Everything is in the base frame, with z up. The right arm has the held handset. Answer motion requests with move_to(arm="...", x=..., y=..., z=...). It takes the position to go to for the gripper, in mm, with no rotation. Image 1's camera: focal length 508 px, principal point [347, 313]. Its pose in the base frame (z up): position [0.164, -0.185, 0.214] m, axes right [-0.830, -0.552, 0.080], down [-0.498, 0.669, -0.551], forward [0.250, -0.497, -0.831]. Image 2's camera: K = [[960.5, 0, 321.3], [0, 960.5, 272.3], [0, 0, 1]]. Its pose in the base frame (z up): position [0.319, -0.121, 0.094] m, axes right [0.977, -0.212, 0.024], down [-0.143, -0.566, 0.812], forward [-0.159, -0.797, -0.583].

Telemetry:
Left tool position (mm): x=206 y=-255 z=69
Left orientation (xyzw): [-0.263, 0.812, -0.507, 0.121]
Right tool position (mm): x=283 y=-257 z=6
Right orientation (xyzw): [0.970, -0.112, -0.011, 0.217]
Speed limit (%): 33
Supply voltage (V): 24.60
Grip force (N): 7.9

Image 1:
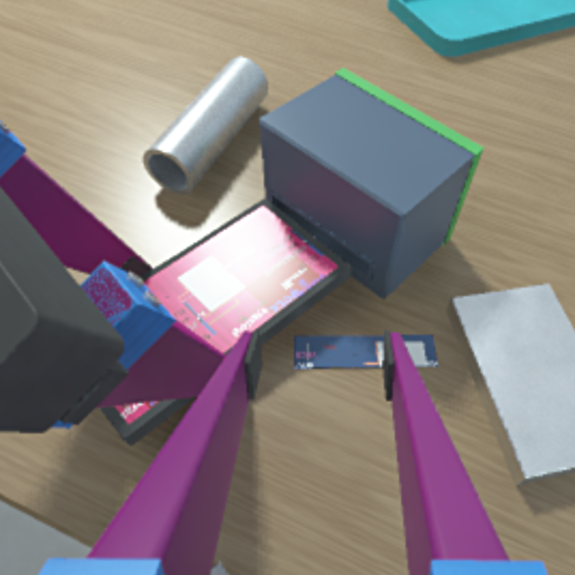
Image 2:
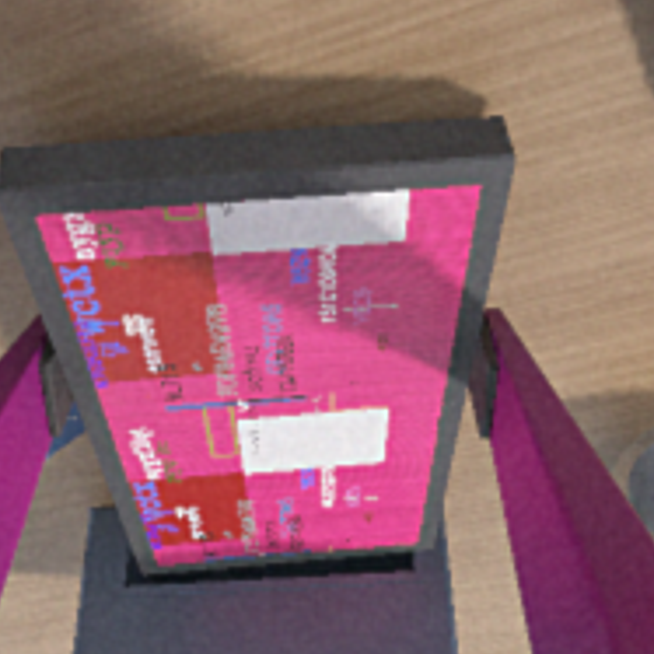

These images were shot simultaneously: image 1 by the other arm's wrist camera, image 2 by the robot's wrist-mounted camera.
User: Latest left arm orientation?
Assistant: [-0.263, 0.812, -0.507, 0.121]

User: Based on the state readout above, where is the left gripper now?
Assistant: x=206 y=-255 z=69

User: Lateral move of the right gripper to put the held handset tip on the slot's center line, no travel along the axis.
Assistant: move_to(arm="right", x=278, y=-256, z=8)
